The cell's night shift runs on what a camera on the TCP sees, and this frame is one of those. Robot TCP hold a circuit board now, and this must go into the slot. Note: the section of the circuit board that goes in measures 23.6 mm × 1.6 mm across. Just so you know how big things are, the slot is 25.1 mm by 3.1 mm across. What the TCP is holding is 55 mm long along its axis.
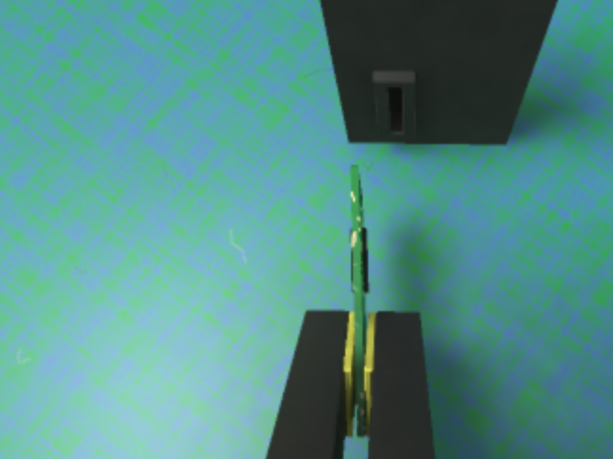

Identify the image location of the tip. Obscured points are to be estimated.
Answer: (356, 183)

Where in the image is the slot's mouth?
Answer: (395, 112)

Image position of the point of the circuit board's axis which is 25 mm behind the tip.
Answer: (359, 293)

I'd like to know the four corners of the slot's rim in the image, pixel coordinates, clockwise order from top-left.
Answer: (388, 88), (402, 88), (402, 133), (390, 133)

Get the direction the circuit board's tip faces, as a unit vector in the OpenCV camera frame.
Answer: [-0.04, -0.99, 0.16]

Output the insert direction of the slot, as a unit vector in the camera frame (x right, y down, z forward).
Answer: [0.02, -0.98, 0.17]

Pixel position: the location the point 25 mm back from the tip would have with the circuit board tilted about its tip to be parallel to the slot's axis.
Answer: (353, 293)

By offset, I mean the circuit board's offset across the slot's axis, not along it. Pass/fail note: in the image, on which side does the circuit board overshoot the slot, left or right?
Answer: Left

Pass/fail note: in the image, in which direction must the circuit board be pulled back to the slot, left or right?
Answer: Right

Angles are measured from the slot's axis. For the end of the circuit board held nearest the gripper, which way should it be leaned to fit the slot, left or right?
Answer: left

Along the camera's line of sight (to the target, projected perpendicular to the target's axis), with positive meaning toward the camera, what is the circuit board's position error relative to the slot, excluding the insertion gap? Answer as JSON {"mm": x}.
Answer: {"mm": 11.1}
